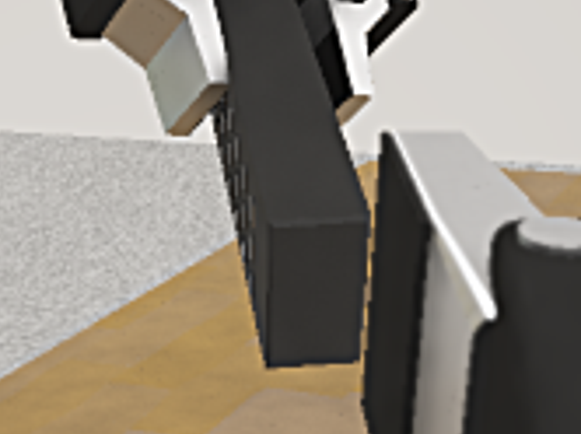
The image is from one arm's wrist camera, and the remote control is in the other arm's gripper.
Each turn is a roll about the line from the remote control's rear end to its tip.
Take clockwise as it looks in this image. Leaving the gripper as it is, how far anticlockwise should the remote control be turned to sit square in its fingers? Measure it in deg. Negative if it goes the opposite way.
-18.2
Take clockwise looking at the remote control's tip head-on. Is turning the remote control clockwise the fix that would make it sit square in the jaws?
Yes
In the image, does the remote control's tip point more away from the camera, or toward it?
Toward
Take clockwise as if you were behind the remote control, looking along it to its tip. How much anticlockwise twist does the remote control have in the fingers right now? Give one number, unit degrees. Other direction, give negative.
-18.2
